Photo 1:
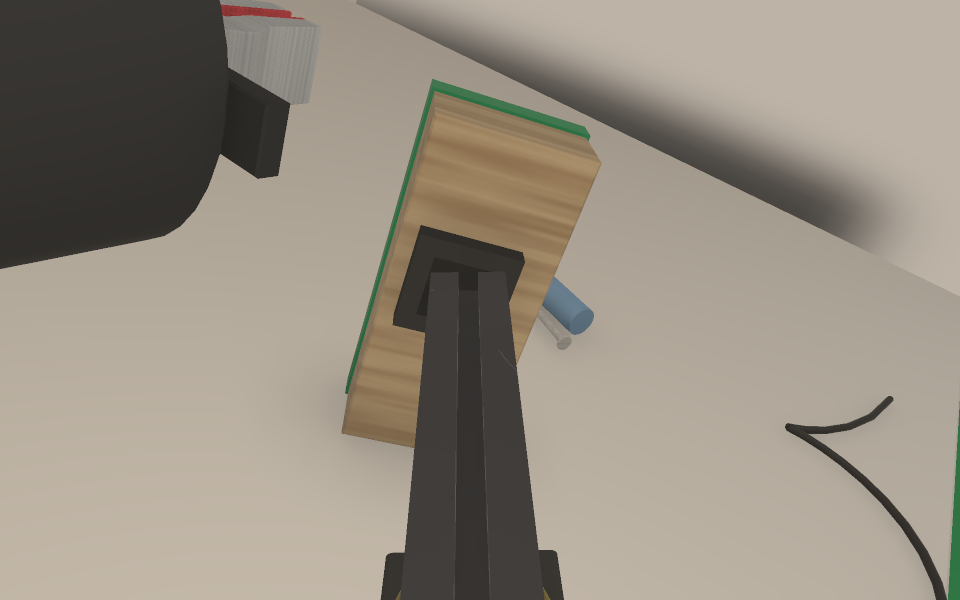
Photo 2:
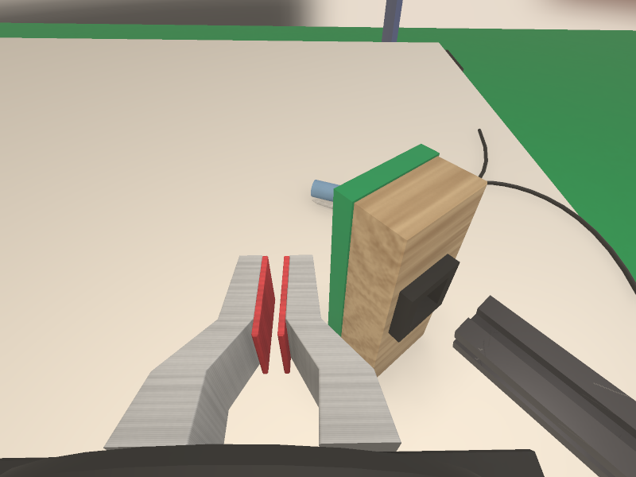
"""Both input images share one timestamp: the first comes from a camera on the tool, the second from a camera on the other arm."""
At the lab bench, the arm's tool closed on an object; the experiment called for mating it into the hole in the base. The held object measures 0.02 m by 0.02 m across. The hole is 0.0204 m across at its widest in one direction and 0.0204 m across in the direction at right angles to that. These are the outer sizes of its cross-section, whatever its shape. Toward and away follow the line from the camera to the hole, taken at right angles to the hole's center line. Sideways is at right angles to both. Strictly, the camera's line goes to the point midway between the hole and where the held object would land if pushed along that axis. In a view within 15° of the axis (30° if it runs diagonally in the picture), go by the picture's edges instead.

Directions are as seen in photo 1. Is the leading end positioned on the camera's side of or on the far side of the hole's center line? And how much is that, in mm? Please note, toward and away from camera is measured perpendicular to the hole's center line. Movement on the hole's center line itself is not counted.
camera's side, 7.0 mm

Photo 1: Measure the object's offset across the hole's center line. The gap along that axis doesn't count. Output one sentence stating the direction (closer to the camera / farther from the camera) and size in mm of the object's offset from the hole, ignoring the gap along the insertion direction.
The object is 7.0 mm closer to the camera.

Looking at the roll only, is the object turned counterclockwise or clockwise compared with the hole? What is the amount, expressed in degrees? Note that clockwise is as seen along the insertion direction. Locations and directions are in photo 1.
counterclockwise, 18.1 degrees

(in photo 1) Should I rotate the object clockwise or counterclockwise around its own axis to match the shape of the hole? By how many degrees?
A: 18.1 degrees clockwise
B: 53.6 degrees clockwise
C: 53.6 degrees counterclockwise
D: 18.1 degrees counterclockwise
A

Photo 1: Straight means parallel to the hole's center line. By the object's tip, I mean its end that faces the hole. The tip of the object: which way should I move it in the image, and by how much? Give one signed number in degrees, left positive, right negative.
2.0°

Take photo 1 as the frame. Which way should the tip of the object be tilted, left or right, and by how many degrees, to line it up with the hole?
Left, 2.0 degrees

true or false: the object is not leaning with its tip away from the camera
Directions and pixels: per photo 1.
false

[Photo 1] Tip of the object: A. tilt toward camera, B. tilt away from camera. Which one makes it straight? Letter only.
A

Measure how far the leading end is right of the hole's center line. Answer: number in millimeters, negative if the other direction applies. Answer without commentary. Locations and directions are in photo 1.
2.9

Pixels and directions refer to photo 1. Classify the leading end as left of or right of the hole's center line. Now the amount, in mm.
right, 2.9 mm
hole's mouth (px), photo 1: (457, 294)
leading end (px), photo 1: (468, 304)
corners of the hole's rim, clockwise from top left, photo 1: (434, 256), (500, 274), (479, 329), (416, 314)
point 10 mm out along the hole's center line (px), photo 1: (458, 311)
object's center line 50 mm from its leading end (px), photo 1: (469, 417)
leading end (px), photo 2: (470, 322)
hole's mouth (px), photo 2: (428, 303)
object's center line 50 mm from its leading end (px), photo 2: (605, 431)
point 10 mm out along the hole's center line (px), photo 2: (447, 318)
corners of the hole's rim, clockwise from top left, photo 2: (418, 302), (448, 277), (437, 304), (409, 328)
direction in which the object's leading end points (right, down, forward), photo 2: [-0.61, -0.54, 0.57]
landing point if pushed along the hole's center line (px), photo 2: (433, 293)
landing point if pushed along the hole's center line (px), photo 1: (465, 273)
